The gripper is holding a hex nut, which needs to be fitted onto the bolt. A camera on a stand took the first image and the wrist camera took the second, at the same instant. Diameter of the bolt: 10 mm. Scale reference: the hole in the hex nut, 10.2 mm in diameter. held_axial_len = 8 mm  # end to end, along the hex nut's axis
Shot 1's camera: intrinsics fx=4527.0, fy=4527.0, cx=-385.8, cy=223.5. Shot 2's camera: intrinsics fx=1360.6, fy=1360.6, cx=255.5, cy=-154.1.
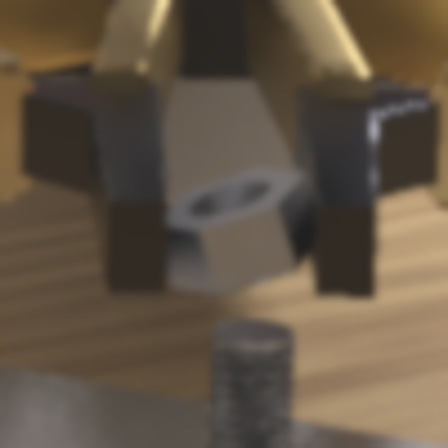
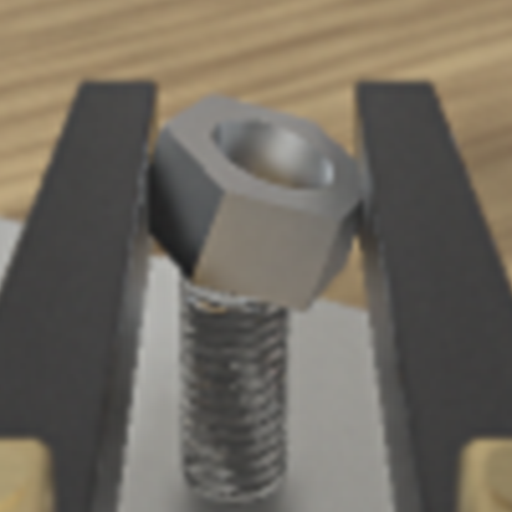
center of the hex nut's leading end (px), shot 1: (250, 264)
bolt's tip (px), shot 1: (254, 330)
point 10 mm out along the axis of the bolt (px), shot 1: (257, 249)
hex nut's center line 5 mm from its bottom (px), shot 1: (237, 225)
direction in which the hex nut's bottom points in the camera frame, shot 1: [0.33, 0.91, 0.26]
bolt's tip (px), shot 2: (233, 274)
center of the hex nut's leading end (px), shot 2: (238, 243)
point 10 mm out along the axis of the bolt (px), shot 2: (233, 169)
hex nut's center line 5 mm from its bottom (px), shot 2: (258, 190)
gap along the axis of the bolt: 6.2 mm
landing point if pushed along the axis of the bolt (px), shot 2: (238, 310)
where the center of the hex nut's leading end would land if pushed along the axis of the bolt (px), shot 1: (248, 315)
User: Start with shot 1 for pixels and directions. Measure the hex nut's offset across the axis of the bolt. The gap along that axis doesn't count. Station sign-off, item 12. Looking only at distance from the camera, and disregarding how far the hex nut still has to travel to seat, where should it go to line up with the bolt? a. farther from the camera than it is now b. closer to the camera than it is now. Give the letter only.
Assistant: b
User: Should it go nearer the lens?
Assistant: Yes
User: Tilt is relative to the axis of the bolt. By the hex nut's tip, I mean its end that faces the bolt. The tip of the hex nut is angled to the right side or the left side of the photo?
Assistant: It is angled to the right side.
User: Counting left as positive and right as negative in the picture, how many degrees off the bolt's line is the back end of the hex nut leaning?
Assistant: 19°
